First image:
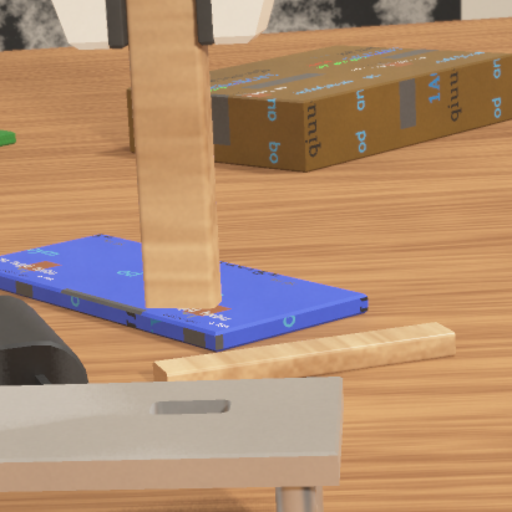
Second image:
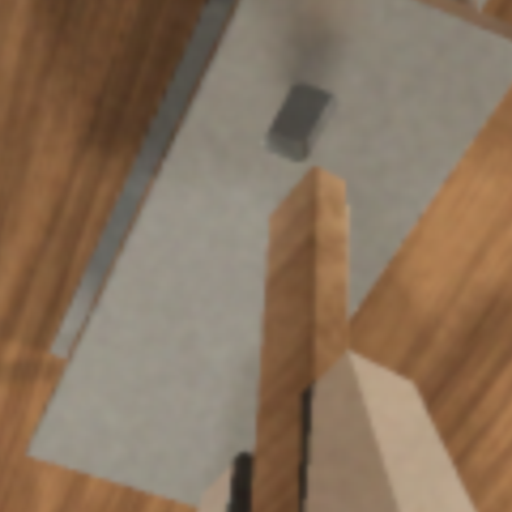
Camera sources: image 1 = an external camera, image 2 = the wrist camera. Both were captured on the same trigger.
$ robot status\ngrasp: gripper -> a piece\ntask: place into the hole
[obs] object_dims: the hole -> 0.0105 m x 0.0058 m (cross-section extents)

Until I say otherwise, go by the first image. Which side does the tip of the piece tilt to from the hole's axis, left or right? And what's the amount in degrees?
0°
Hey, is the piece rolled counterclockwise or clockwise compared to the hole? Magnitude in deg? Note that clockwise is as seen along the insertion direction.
Clockwise, 9°
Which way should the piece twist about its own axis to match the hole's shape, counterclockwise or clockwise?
Counterclockwise
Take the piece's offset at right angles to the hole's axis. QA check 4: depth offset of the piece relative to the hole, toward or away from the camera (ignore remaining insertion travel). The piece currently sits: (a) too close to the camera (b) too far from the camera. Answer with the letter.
a
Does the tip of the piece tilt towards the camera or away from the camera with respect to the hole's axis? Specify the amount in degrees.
0°
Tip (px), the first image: [183, 303]
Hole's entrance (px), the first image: [190, 407]
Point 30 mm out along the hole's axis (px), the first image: [176, 179]
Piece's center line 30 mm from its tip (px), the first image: [169, 67]
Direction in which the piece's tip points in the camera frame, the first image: [0.08, 0.95, 0.29]
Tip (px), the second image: [307, 202]
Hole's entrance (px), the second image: [299, 123]
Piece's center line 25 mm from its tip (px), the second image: [302, 368]
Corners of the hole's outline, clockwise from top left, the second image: [296, 79], [342, 97], [303, 165], [258, 147]
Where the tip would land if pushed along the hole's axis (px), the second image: [309, 126]
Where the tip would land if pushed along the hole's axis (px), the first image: [189, 409]
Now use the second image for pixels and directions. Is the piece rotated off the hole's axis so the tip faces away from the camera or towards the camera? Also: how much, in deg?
0°
